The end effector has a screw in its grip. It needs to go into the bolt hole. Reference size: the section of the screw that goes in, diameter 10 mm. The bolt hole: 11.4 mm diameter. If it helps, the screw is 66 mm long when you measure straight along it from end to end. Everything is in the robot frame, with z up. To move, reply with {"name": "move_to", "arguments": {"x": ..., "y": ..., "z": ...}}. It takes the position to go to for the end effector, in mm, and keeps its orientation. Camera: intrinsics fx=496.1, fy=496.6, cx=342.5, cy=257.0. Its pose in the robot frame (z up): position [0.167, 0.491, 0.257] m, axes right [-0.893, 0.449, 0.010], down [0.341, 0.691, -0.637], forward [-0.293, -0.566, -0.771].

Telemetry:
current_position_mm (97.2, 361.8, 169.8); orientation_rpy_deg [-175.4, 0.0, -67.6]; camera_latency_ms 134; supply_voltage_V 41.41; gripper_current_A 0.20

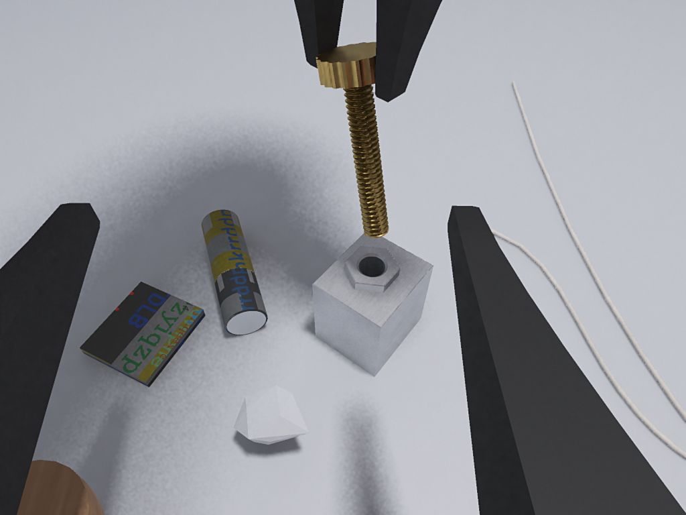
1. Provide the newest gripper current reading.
0.20 A
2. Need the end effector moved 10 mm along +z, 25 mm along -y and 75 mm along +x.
{"name": "move_to", "arguments": {"x": 172.2, "y": 336.8, "z": 179.8}}
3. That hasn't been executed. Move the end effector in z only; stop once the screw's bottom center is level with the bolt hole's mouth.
{"name": "move_to", "arguments": {"x": 97.2, "y": 361.8, "z": 144.9}}
